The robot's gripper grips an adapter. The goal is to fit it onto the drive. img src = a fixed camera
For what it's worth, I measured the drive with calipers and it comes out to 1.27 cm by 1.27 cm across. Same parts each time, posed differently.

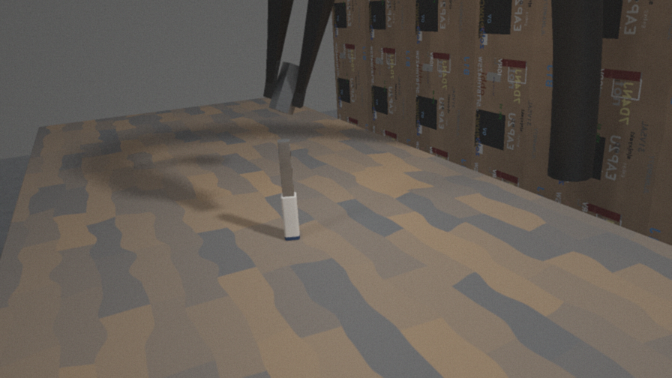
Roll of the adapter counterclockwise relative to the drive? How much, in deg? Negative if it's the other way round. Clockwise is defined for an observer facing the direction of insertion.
+4
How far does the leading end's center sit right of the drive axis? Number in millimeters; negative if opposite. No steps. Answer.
-0.3
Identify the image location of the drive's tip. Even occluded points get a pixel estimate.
(283, 140)
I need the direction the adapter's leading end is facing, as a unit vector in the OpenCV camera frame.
[-0.31, 0.94, 0.09]
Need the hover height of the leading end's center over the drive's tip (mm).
29.4

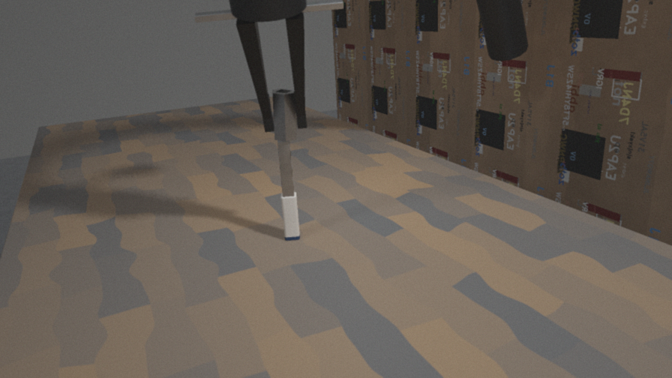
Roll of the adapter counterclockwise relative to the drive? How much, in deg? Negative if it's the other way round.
-27
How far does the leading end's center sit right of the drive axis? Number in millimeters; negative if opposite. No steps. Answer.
+2.2
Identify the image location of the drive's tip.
(283, 140)
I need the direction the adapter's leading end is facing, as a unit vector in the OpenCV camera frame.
[-0.01, 0.91, 0.42]
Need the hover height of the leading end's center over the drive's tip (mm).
3.0

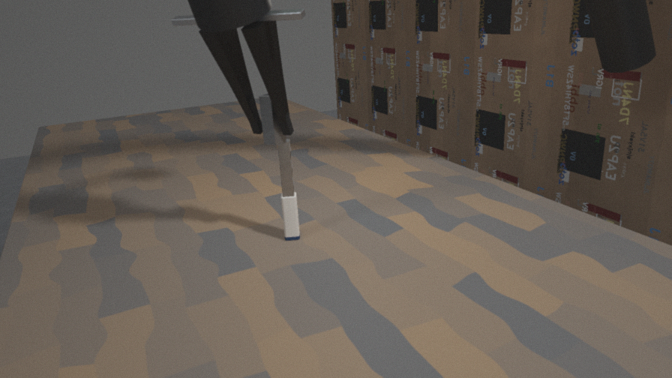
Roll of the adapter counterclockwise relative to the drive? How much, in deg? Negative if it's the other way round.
-26
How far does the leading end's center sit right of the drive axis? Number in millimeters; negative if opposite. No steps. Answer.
-8.8
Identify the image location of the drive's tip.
(283, 140)
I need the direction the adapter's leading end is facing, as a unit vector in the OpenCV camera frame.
[0.06, 0.94, 0.34]
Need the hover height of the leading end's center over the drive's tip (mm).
0.8

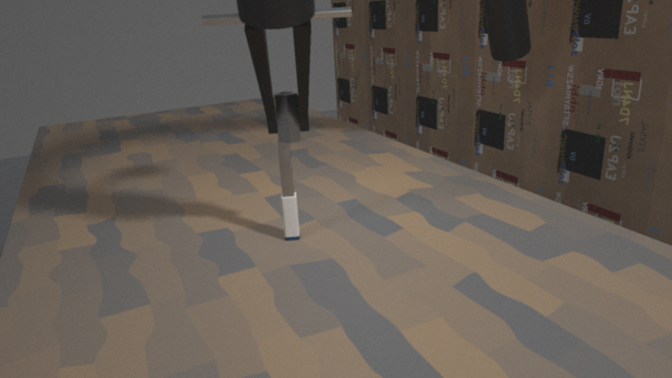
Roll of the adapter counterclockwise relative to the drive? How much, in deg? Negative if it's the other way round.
-25
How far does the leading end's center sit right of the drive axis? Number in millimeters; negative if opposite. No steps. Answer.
+6.3
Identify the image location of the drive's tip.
(283, 140)
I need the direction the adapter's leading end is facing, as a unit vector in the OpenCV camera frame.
[0.05, 0.94, 0.34]
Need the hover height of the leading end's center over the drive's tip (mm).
0.1

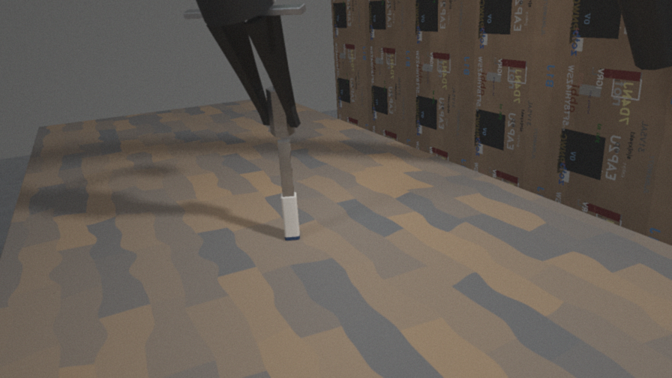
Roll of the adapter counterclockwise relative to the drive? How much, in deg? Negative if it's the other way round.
-6
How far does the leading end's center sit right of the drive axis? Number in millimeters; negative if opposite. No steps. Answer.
+0.2
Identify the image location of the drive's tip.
(283, 140)
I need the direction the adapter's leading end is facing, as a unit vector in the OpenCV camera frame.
[0.05, 0.88, 0.47]
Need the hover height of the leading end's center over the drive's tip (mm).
6.2

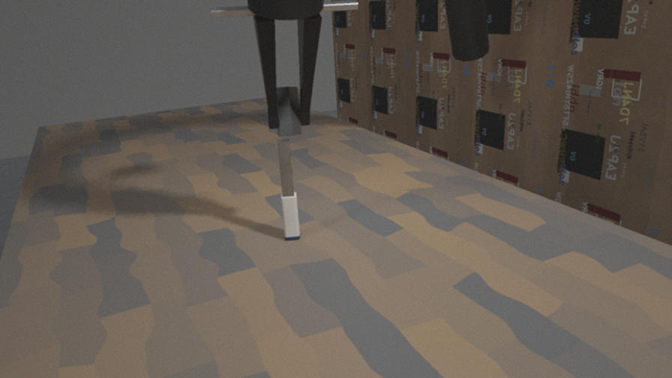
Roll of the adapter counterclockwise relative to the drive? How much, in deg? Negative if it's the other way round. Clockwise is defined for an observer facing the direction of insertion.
-15
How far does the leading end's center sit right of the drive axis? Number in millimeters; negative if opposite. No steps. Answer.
+6.8
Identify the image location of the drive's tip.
(283, 140)
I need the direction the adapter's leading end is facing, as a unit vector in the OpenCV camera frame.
[0.07, 0.99, 0.10]
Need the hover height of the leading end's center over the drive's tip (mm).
4.9

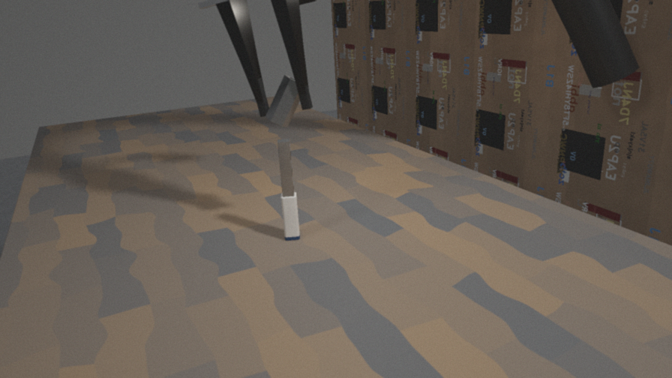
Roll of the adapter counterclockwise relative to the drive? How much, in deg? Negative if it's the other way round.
+2
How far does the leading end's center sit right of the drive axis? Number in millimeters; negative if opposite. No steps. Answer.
-5.7
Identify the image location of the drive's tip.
(283, 140)
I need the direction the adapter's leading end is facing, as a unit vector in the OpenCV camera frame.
[-0.45, 0.86, 0.24]
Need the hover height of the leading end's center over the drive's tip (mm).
15.7

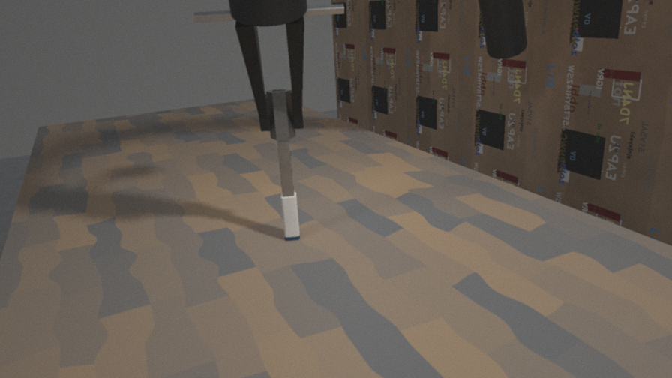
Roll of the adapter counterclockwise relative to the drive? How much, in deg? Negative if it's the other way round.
0
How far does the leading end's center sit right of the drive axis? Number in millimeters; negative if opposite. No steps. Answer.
0.0
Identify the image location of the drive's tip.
(283, 140)
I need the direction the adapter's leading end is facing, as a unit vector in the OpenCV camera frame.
[0.05, 0.94, 0.34]
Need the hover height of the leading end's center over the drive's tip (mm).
3.2
